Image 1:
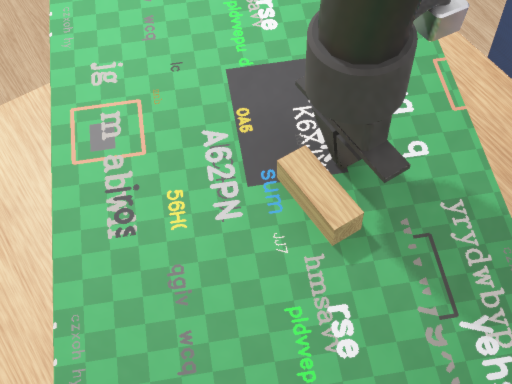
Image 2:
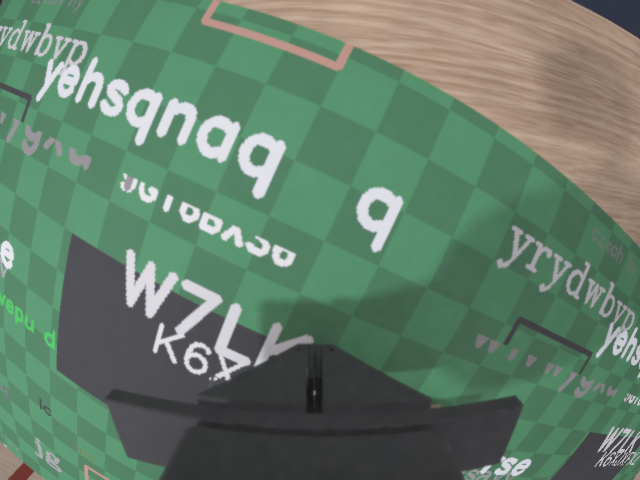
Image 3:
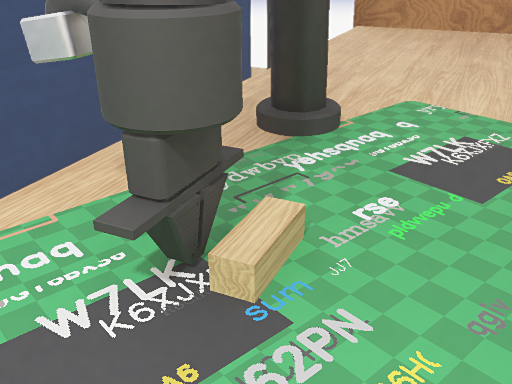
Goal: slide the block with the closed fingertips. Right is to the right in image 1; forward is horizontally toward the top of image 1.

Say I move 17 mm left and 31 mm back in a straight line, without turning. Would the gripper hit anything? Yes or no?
Yes
